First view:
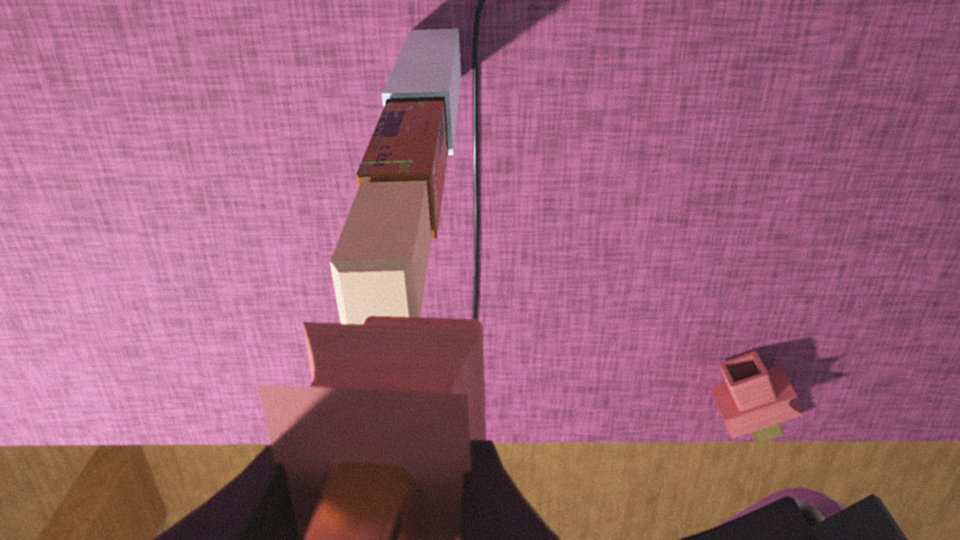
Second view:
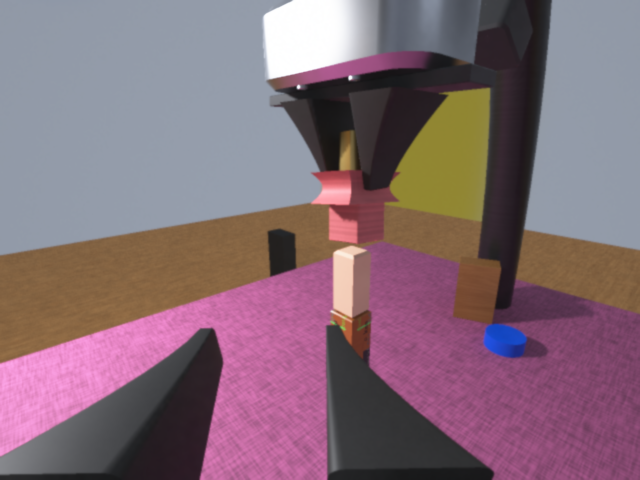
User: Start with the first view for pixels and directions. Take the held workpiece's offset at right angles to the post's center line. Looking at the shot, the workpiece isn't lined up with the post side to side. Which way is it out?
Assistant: Right
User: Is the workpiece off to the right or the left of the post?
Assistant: It's off to the right.
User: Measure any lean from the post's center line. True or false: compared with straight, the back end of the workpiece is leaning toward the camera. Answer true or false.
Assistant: true
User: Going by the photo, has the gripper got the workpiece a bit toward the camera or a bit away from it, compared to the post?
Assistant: A bit away from the camera, 5.7 mm.
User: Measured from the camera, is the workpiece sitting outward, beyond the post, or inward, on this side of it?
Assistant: Outward
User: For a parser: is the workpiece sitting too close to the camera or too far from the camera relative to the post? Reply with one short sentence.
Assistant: It is too far from the camera.
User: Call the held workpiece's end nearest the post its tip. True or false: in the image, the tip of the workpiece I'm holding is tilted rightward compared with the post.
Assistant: True
